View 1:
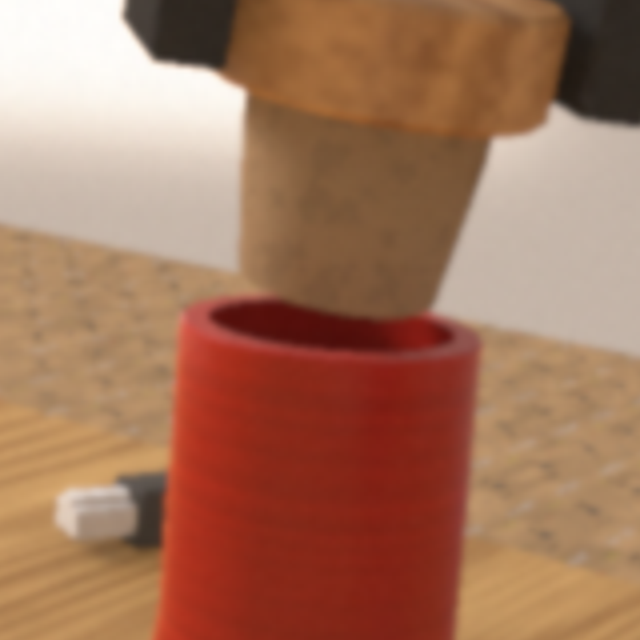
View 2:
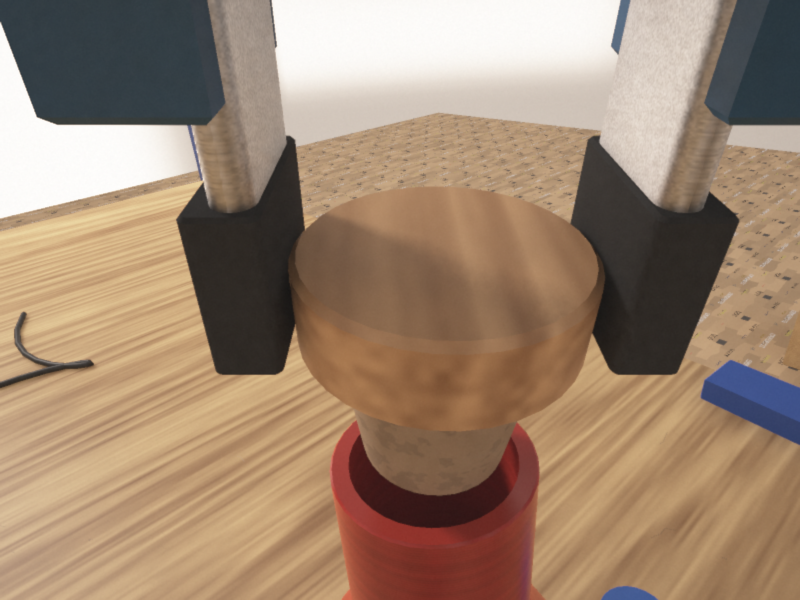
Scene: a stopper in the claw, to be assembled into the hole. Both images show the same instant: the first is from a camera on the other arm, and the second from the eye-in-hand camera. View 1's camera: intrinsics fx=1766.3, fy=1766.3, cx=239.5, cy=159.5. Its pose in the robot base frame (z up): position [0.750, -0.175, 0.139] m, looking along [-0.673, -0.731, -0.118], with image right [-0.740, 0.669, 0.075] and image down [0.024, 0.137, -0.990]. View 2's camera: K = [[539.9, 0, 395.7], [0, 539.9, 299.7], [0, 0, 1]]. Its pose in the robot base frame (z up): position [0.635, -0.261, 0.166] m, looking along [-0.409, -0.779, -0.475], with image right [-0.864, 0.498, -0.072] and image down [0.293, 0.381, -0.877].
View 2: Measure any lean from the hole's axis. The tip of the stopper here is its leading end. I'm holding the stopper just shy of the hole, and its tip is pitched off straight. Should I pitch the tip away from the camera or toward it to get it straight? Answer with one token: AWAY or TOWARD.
TOWARD
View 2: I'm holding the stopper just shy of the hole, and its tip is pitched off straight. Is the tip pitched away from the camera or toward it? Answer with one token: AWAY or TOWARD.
AWAY
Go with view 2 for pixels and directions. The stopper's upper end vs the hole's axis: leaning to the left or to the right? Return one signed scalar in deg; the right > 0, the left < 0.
4
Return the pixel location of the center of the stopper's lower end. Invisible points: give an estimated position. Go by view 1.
(336, 282)
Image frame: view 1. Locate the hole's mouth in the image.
(331, 324)
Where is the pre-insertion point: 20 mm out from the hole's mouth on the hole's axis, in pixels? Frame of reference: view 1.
(344, 161)
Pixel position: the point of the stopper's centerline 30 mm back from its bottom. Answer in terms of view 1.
(382, 42)
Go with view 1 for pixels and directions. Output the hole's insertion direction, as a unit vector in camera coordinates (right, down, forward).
[-0.07, 0.99, 0.12]
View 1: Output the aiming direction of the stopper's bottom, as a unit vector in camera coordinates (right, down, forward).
[-0.17, 0.96, 0.22]
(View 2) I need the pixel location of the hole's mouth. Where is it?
(432, 456)
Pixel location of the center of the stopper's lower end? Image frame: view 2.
(433, 434)
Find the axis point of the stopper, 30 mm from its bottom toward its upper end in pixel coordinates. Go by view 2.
(441, 292)
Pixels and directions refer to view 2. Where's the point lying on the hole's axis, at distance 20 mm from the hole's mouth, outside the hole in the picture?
(427, 364)
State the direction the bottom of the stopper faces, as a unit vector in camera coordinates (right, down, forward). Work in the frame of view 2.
[0.00, 0.82, 0.58]
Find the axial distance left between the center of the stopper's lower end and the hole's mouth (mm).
5.1 mm
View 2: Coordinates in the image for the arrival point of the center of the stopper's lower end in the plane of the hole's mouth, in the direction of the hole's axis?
(434, 456)
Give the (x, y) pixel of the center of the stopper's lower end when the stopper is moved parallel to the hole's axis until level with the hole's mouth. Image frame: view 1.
(333, 324)
